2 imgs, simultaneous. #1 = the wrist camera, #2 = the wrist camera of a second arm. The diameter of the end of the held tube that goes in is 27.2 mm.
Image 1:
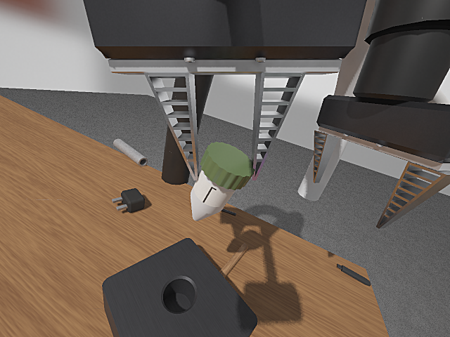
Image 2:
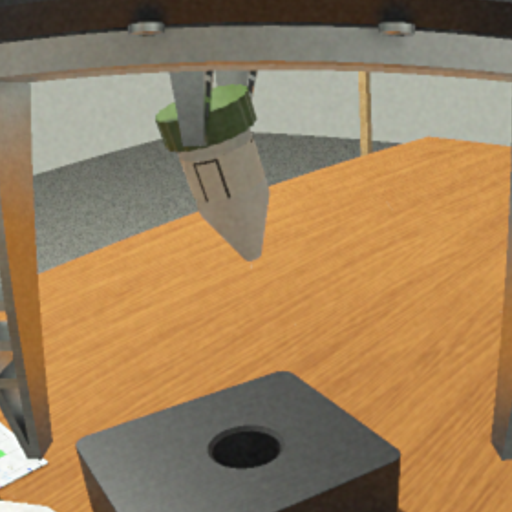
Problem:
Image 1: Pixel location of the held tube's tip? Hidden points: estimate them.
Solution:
(196, 217)

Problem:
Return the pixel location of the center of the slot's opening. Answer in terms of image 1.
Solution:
(179, 293)

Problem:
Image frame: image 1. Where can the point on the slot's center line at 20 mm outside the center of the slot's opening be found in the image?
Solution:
(182, 280)

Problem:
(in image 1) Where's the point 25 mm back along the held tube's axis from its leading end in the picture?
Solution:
(207, 198)

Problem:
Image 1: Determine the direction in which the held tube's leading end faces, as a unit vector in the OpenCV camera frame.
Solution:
[-0.43, 0.73, 0.53]

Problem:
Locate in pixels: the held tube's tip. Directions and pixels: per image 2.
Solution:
(253, 256)

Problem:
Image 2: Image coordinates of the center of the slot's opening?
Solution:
(246, 446)

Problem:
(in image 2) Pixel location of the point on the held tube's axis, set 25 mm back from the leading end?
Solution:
(234, 200)

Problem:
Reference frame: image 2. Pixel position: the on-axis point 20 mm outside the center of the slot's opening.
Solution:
(242, 407)

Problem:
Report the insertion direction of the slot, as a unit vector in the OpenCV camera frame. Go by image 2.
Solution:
[0.06, 0.85, 0.52]

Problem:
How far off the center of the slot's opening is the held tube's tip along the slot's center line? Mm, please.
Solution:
89.0 mm

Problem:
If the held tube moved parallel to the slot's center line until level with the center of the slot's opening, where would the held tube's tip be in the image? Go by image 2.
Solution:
(268, 448)

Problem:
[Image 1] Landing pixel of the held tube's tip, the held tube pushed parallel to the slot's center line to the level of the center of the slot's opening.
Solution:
(182, 282)

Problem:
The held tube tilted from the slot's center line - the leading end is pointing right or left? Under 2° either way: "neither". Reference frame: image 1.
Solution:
Left

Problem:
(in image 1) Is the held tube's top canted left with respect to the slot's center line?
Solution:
No

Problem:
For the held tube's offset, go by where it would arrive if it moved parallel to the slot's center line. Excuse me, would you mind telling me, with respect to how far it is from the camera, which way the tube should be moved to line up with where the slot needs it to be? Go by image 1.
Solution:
Nearer the camera

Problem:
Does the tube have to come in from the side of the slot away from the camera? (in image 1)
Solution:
Yes

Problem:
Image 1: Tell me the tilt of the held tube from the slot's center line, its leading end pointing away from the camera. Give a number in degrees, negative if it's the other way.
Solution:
9

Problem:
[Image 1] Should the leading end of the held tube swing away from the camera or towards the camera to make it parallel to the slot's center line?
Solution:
Towards
